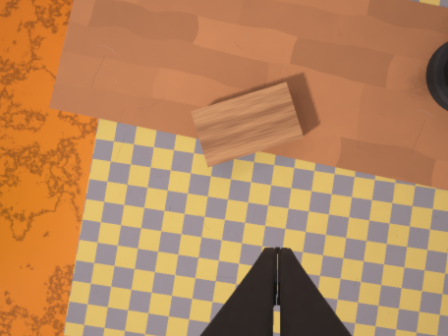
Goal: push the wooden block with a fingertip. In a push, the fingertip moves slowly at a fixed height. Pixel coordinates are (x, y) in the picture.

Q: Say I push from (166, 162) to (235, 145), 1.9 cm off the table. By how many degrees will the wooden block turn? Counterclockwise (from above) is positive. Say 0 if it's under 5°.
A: 13
